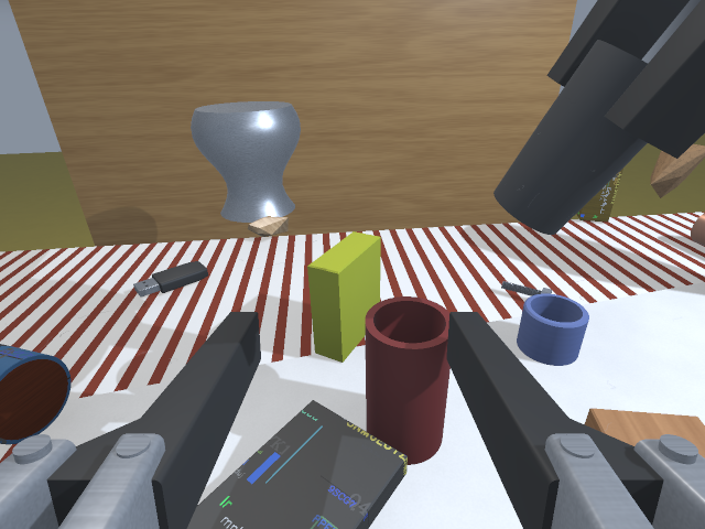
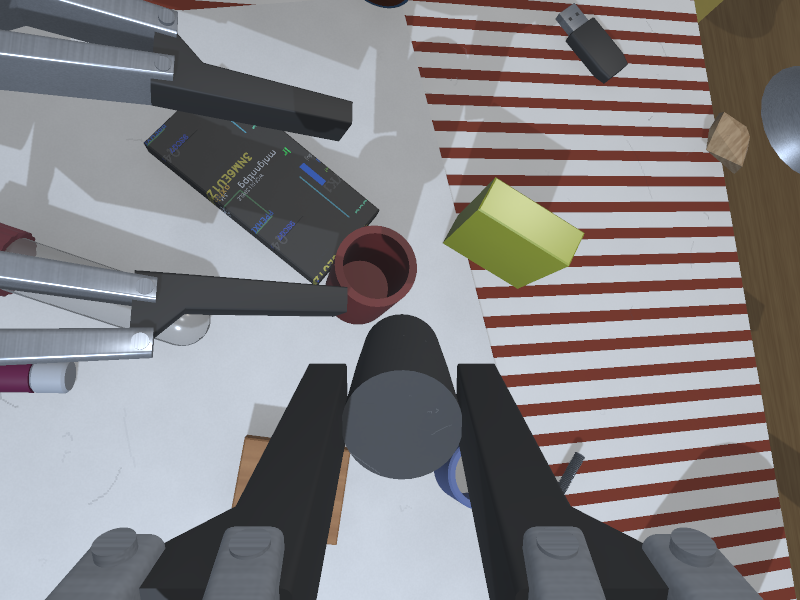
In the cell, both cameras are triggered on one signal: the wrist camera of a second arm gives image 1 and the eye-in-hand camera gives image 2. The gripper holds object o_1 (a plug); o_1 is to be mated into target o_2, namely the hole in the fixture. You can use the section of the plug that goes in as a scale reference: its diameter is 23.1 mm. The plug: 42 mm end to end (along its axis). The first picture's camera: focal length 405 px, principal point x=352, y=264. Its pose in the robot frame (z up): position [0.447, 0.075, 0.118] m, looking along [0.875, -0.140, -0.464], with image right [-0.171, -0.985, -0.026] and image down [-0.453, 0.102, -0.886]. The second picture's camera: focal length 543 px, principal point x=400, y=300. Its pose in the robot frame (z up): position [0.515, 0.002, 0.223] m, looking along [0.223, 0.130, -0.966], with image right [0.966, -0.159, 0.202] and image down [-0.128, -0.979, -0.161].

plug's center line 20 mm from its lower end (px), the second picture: x=401, y=380
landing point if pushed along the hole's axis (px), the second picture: x=379, y=357
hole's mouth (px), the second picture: x=376, y=265
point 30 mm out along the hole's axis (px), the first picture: x=413, y=235
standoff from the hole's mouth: 36.3 mm
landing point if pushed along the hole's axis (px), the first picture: x=506, y=315
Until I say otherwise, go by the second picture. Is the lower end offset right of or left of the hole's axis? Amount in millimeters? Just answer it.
1.3 mm right
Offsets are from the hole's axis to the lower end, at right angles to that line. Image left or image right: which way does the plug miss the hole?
Image right
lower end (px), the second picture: x=401, y=350
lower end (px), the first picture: x=524, y=211
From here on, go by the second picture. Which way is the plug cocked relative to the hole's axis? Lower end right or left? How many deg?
10° right
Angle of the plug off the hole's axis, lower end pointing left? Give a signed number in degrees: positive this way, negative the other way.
-10
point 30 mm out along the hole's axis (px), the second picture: x=392, y=243
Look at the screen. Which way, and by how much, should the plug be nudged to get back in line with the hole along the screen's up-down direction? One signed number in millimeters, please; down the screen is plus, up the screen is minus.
-32.0 mm
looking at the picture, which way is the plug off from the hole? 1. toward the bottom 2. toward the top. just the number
1
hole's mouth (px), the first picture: x=409, y=320
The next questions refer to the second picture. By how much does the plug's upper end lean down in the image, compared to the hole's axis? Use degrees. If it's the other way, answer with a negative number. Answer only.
25
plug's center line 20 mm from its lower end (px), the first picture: x=575, y=150
